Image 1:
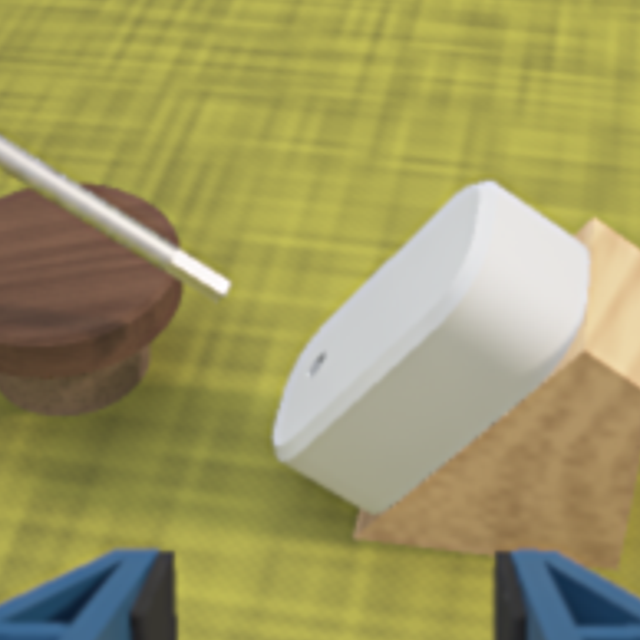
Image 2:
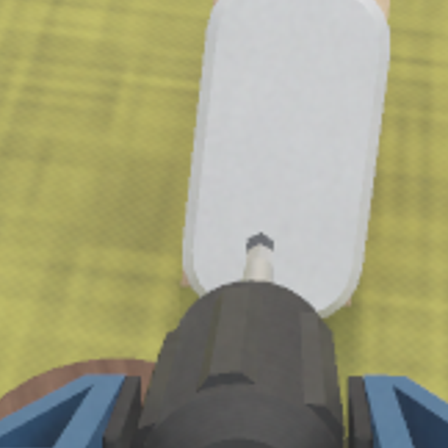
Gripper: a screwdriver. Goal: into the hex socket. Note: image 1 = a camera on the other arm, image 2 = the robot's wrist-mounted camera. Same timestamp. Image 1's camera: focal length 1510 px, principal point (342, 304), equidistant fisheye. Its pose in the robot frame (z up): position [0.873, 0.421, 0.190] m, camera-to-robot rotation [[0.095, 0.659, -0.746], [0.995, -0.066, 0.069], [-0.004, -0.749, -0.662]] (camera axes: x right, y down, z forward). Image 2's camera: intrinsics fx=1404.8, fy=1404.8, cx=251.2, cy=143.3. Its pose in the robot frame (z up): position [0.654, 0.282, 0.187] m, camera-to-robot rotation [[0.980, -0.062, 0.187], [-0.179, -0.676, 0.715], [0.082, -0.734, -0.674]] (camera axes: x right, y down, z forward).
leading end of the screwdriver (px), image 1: (223, 292)
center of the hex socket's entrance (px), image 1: (317, 364)
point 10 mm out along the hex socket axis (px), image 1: (266, 332)
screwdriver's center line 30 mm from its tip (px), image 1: (61, 191)
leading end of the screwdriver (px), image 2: (260, 257)
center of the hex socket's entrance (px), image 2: (259, 247)
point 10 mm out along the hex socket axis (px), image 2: (258, 260)
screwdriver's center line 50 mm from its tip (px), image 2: (252, 352)
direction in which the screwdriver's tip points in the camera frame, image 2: [0.02, -0.13, 0.99]
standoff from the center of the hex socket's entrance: 19.7 mm
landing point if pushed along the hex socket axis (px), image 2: (262, 231)
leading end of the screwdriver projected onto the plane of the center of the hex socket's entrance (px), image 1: (326, 356)
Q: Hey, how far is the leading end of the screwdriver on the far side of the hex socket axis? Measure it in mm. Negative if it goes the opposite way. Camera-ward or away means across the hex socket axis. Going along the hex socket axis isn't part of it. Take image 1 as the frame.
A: -1.8
